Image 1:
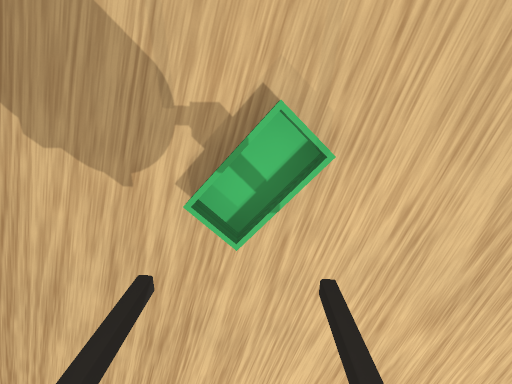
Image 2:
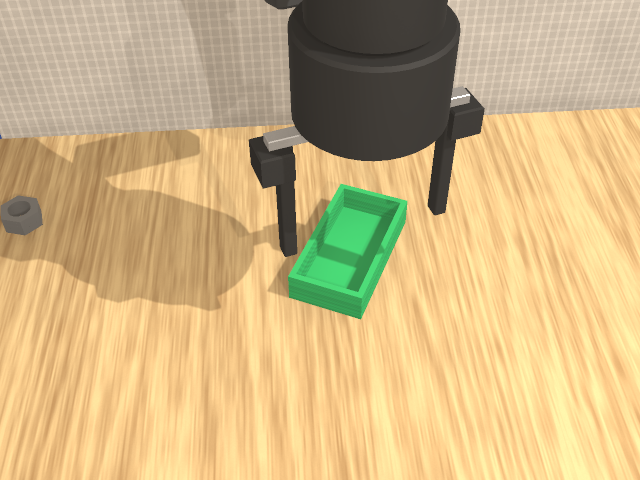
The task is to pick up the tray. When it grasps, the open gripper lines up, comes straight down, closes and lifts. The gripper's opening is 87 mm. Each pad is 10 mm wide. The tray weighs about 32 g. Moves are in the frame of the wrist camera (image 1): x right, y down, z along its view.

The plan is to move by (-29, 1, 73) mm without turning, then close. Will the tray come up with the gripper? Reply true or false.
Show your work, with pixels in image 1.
Open fingertips: (156, 250) and (260, 252)
Their height above the table: 2 mm
Way in: clear.
Between the pads: nothing. They close 7 mm to the side of it.
Answer: false

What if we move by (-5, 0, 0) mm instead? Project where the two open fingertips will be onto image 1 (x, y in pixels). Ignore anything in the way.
(143, 283) and (309, 286)

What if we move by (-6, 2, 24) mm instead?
(161, 271) and (299, 274)

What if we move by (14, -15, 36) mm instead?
(196, 241) and (325, 243)

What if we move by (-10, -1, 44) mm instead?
(166, 257) and (288, 260)
